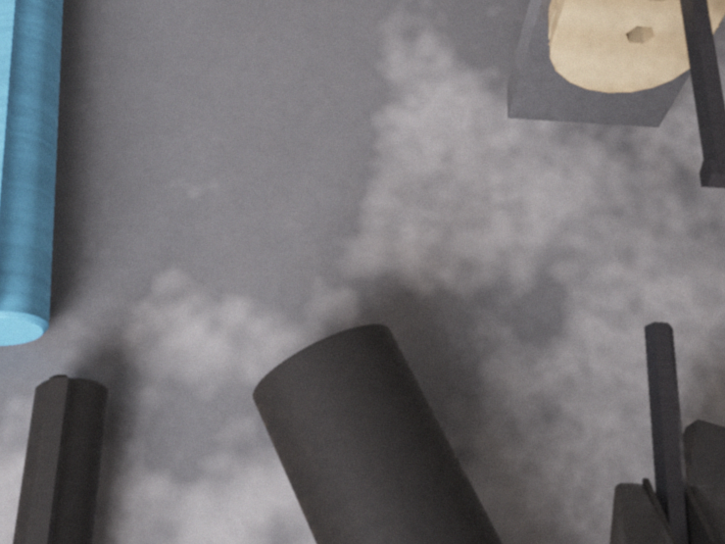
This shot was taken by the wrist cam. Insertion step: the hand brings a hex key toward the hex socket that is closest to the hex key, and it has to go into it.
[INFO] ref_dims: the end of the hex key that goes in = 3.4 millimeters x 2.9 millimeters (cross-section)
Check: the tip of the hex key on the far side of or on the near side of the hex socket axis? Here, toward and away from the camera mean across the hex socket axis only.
Near side
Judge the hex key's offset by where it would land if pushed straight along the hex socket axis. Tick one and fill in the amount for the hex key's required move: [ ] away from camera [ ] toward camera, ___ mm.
Away from camera, 1.7 mm
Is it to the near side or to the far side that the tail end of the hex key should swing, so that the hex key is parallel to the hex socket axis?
Far side
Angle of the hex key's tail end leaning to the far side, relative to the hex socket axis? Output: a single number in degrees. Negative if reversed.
-2
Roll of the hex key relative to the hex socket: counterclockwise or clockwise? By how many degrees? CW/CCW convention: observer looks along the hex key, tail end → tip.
Counterclockwise, 4°
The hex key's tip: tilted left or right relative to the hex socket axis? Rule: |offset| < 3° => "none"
none
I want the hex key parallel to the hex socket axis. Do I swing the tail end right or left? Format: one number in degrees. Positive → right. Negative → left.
2
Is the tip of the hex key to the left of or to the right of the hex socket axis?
Left
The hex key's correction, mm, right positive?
1.8 mm
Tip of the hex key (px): (658, 326)
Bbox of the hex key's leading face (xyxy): [644, 321, 672, 330]
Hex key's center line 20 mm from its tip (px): (672, 506)
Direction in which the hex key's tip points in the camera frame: [0.06, -0.87, 0.49]
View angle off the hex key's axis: 69°
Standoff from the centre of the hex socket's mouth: 43.6 mm
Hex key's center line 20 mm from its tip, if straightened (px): (678, 507)
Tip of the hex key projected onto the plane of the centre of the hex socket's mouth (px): (626, 29)
